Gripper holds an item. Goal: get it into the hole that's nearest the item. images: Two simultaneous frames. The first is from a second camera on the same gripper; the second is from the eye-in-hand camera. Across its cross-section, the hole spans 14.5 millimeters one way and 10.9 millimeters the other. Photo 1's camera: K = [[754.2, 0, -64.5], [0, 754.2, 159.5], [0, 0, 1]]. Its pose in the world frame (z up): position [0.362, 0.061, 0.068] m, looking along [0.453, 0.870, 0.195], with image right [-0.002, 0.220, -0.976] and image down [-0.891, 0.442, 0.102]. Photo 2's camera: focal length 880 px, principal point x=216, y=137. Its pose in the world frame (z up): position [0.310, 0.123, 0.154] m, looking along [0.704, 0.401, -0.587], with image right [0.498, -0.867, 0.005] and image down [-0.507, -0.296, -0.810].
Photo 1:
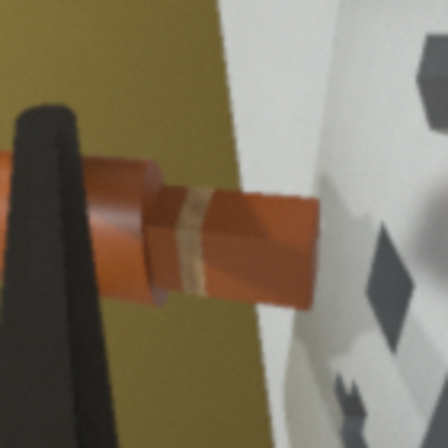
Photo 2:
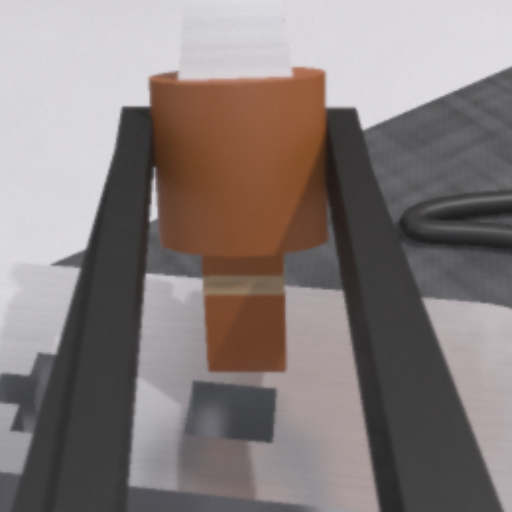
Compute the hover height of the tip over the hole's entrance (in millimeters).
7.6

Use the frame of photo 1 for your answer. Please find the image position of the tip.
x=315, y=255

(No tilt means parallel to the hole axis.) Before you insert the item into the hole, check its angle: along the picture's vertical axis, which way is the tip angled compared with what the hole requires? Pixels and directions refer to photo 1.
Down

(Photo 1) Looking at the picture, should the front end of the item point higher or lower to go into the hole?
higher

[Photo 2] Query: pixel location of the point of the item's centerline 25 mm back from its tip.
x=242, y=216

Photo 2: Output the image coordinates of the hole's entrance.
x=231, y=410

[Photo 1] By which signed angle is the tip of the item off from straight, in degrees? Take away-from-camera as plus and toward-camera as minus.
-18°

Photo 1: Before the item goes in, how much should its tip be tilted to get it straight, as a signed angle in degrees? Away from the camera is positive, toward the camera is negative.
+18°

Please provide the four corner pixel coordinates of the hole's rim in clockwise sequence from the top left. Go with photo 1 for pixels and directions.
x=381, y=220, x=415, y=285, x=394, y=358, x=364, y=293

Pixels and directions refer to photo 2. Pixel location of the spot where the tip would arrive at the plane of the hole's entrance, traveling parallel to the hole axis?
x=247, y=388

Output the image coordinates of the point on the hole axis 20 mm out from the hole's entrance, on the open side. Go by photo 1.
x=225, y=299

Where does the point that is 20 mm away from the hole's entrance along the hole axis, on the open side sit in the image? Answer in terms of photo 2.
x=233, y=328

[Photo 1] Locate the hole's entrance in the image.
x=387, y=289

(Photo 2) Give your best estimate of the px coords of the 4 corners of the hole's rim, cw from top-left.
x=192, y=380, x=276, y=388, x=272, y=443, x=183, y=434

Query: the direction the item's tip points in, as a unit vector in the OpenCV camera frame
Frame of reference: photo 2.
[0.05, 0.97, 0.25]

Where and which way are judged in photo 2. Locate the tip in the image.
x=248, y=359

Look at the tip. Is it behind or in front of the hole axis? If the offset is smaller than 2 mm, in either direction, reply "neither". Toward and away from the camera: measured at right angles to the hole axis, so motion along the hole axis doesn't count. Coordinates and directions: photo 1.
neither

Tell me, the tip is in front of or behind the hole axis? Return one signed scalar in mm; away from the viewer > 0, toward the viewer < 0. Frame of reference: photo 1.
1.4

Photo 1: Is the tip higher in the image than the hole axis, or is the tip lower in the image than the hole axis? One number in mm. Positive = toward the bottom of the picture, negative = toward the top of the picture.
-5.1

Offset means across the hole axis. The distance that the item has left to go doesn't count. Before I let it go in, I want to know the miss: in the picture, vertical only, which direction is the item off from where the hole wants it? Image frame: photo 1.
Up

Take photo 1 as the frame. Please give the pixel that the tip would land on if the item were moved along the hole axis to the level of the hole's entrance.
x=377, y=250

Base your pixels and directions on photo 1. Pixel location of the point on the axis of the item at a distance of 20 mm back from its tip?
x=165, y=237

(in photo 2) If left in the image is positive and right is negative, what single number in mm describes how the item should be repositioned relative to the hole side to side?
+2.5 mm

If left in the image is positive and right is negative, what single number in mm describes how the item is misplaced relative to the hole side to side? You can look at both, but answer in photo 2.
-2.5 mm
